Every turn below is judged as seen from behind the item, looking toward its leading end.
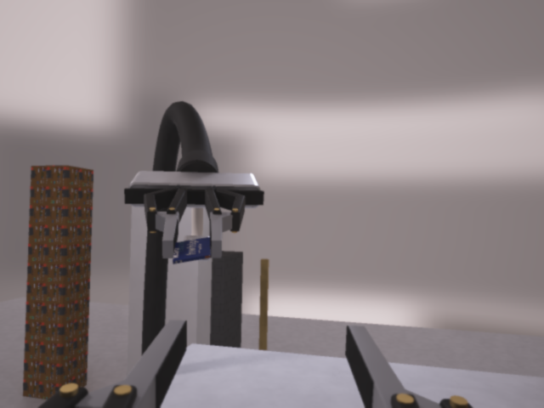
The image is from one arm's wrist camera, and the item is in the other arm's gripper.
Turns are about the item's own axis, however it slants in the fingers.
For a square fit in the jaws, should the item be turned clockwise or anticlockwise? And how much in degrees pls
Anticlockwise, 10°

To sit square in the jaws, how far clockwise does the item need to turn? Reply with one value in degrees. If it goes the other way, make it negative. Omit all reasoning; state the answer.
-10
